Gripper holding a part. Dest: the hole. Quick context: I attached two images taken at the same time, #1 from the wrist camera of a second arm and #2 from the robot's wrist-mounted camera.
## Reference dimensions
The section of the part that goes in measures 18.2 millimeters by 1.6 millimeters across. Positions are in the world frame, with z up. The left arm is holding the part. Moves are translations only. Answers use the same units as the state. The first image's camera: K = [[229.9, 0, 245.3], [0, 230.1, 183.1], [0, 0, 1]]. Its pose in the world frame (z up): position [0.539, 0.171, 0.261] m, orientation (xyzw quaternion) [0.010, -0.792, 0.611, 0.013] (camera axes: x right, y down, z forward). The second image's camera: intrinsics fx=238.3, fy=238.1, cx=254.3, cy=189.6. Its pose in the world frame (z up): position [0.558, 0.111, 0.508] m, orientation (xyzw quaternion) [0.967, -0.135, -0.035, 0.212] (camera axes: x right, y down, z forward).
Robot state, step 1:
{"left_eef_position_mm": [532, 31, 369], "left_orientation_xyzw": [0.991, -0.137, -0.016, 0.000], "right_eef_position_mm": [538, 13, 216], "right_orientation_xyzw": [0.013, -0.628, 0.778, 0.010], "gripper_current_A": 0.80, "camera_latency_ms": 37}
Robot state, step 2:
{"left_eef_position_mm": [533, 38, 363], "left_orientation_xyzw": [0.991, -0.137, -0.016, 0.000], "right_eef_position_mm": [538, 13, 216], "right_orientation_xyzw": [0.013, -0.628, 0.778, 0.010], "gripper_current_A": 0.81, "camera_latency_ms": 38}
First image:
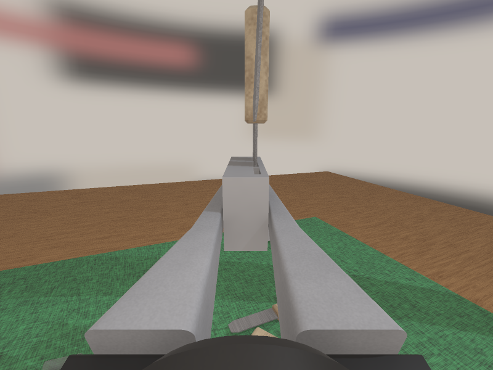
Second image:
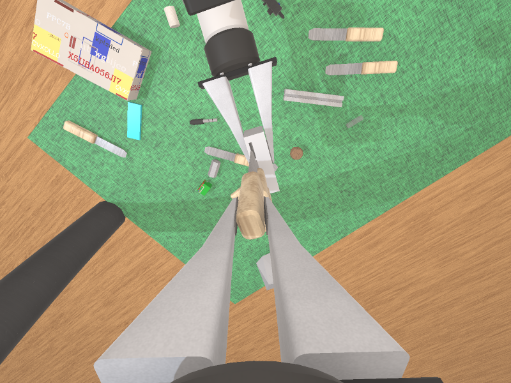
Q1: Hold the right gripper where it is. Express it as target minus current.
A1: [0, 0, 0]
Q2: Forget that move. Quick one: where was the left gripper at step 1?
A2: [532, 31, 369]
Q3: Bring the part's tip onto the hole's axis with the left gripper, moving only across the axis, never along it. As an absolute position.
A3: [531, 37, 363]
